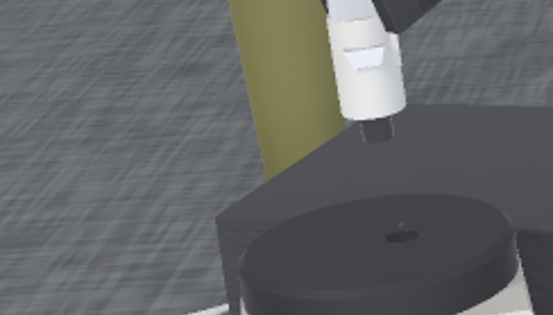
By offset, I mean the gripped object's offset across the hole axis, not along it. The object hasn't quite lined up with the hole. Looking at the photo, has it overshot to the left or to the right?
It has overshot to the left.

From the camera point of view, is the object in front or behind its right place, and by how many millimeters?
In front, 6.8 mm

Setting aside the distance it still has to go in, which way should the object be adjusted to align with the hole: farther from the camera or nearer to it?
Farther
